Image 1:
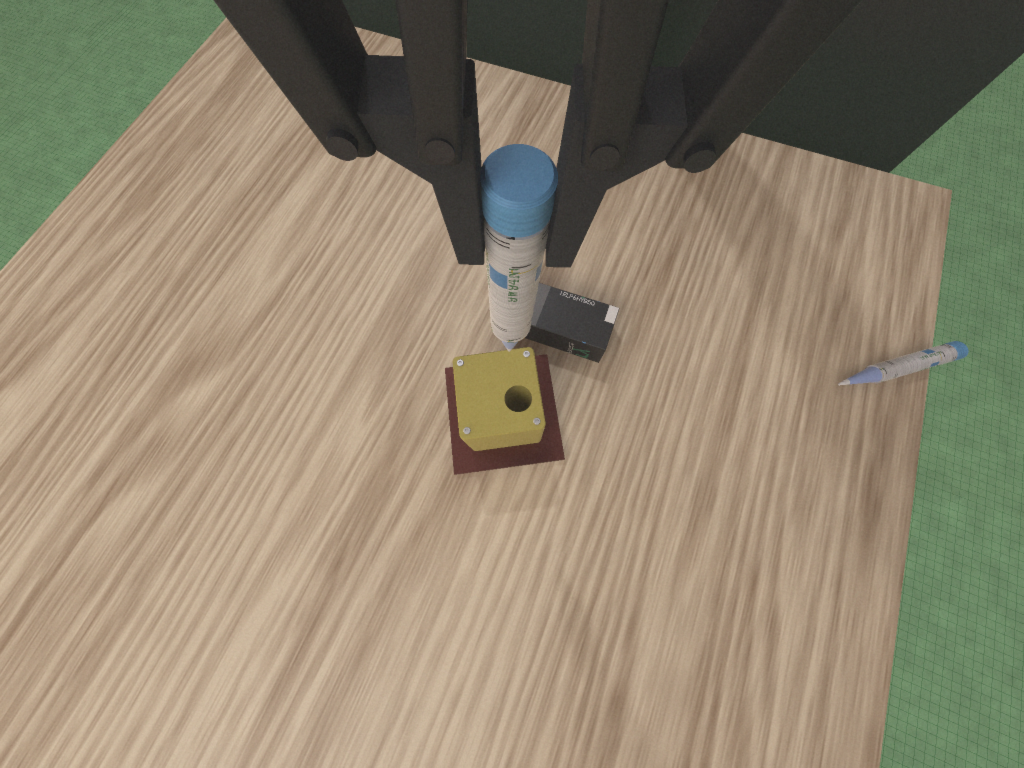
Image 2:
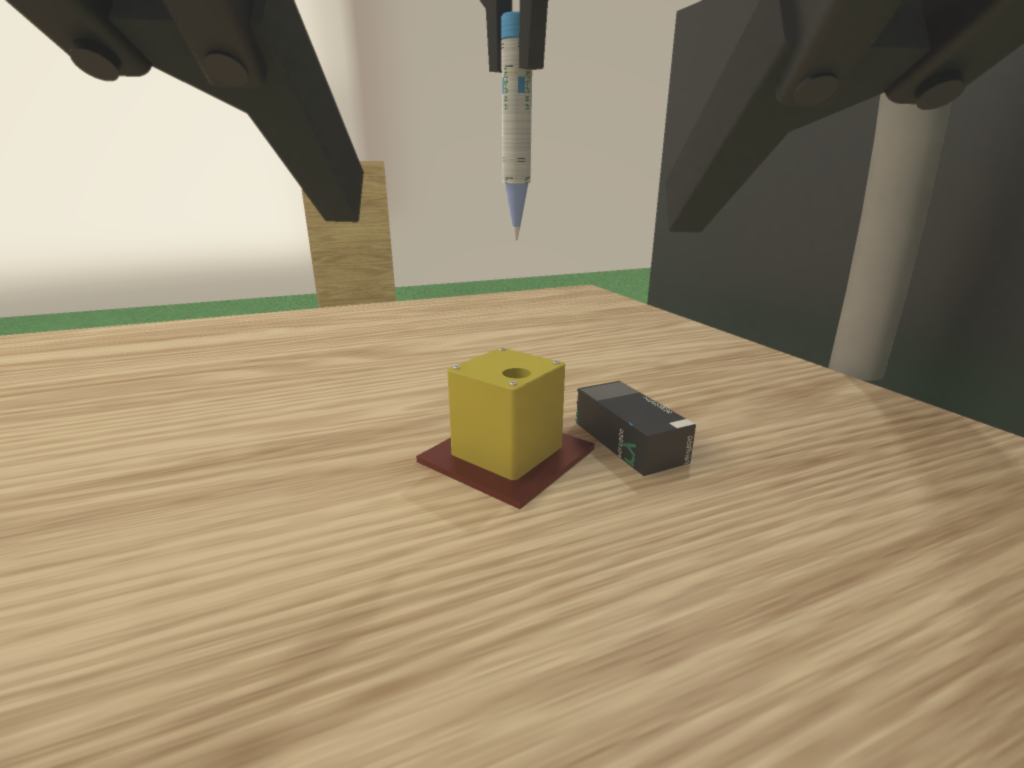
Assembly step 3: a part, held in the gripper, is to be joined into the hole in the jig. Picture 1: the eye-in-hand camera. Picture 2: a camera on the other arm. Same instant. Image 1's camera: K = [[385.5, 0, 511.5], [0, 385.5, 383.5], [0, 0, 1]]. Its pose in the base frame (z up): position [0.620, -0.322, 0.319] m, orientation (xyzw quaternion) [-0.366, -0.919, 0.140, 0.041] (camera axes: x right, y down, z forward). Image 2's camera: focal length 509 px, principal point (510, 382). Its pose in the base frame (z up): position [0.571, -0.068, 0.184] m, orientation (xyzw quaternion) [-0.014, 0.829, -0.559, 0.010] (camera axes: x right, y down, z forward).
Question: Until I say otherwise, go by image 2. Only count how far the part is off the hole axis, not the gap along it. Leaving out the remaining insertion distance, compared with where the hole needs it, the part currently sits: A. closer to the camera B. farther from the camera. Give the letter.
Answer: B

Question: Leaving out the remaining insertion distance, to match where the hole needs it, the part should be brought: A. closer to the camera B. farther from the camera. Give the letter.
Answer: A

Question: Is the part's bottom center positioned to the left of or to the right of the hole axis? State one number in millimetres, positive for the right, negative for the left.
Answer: -0.4

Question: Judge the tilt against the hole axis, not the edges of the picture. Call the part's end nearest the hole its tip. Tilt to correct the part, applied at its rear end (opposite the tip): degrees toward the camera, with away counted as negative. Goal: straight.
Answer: -4°

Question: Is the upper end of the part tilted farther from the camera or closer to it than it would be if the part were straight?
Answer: closer

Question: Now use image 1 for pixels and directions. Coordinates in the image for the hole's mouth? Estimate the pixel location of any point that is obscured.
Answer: (518, 398)

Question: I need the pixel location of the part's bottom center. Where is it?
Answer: (509, 349)

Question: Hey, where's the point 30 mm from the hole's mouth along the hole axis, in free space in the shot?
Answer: (517, 385)

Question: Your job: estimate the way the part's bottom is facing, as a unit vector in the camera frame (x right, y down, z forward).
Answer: [-0.03, 0.24, 0.97]

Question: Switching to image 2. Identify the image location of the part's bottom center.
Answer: (516, 240)

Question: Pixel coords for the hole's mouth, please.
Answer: (516, 373)

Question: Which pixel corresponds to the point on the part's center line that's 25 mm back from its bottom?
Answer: (516, 194)

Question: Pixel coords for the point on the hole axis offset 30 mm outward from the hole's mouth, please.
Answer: (516, 327)

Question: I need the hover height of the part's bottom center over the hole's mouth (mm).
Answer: 81.7 mm

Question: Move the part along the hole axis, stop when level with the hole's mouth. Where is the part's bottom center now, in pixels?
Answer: (516, 370)

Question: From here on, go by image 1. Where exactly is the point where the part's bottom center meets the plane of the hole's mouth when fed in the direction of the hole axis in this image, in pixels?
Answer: (513, 394)
